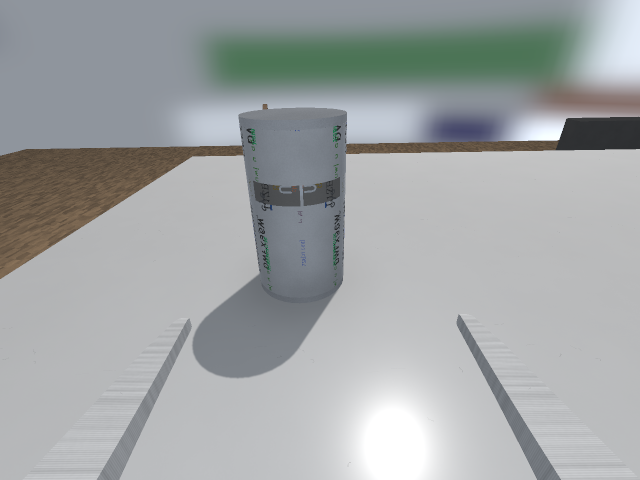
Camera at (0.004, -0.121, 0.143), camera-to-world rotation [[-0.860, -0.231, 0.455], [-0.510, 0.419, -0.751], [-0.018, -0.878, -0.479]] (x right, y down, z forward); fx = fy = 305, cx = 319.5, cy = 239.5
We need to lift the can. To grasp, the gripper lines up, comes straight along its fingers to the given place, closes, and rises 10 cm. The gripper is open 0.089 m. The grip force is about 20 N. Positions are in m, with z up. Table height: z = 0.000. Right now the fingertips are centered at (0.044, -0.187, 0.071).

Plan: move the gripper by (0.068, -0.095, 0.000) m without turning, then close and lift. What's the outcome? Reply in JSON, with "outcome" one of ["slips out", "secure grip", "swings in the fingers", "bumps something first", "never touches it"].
{"outcome": "secure grip"}

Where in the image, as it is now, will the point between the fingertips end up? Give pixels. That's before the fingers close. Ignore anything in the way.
(306, 197)

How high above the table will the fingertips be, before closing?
0.070 m

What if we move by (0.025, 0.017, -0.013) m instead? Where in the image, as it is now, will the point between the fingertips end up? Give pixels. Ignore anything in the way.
(237, 353)

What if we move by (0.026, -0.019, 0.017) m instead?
(289, 234)
